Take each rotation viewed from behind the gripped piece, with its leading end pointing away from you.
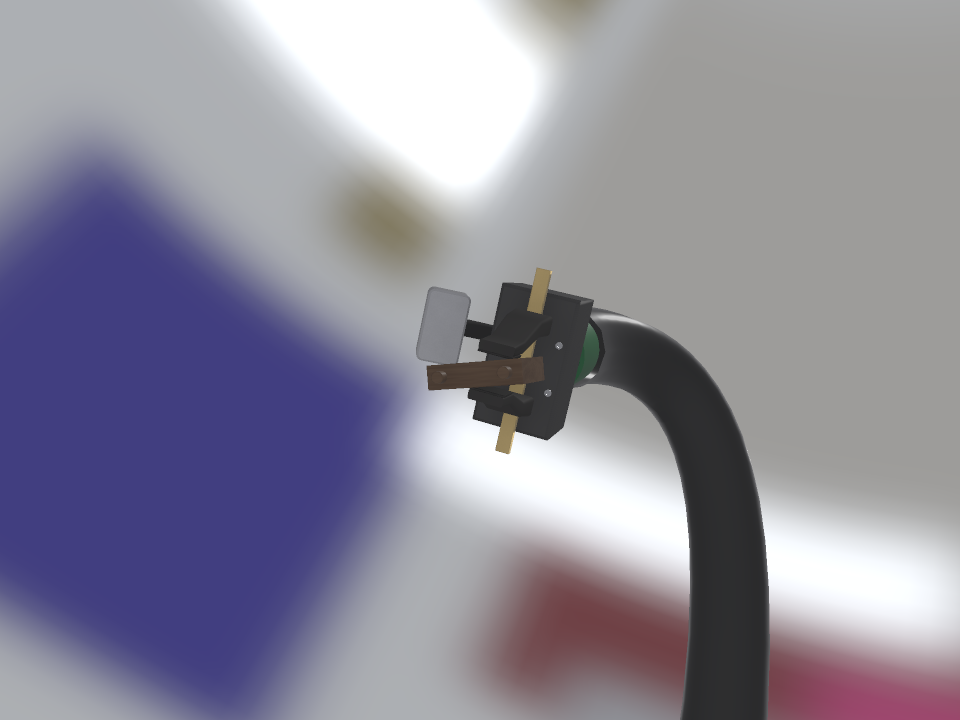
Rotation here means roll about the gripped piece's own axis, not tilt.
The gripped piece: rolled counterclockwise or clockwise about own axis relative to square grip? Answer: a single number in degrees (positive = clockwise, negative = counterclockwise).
+18.9
